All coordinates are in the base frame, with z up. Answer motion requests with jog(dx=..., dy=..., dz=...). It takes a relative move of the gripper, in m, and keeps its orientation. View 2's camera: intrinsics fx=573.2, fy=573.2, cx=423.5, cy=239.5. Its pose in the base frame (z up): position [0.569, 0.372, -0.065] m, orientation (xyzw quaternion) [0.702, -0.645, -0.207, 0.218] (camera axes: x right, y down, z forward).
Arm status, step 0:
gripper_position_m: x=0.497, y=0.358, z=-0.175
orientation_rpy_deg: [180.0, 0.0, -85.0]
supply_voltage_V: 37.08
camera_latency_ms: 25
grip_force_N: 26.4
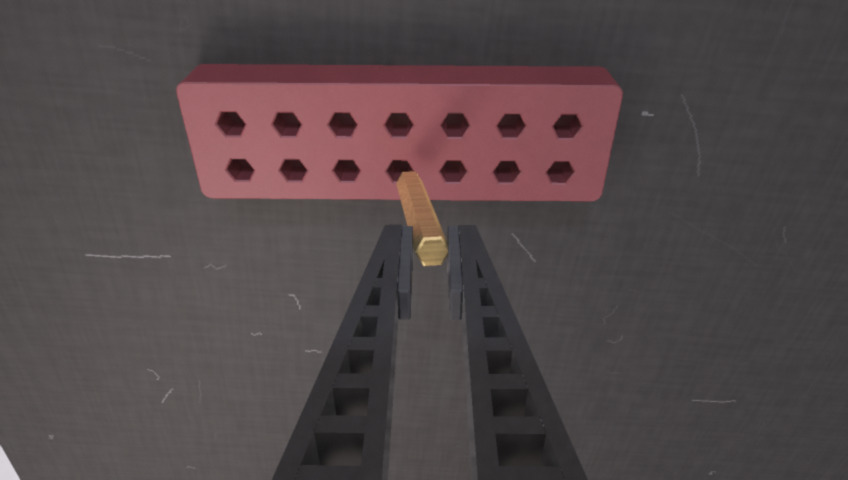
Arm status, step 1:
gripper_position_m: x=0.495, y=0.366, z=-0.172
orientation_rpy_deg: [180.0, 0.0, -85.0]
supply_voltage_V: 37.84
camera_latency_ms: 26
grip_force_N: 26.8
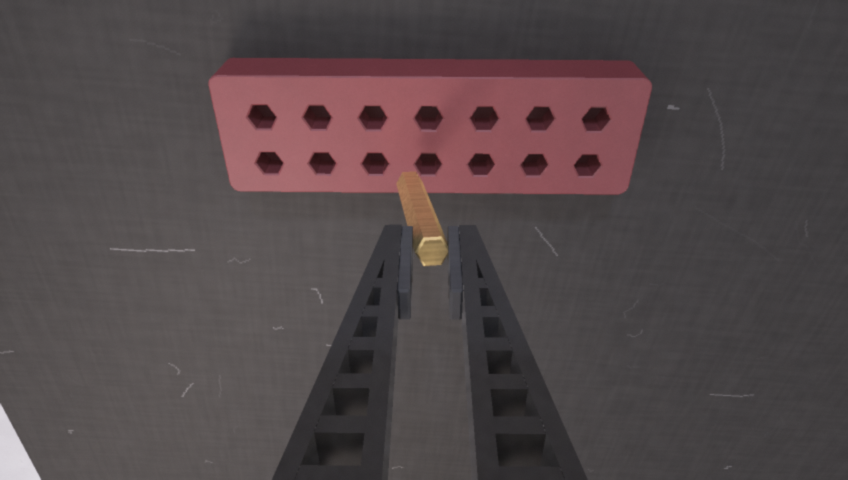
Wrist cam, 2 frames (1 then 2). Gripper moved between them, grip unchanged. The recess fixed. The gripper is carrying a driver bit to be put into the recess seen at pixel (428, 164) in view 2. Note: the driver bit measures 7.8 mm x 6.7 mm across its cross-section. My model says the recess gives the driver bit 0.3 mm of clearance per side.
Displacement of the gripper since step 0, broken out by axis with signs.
x=-0.002, y=0.008, z=0.003
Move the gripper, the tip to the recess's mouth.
jog(dx=0.002, dy=-0.005, dz=-0.009)
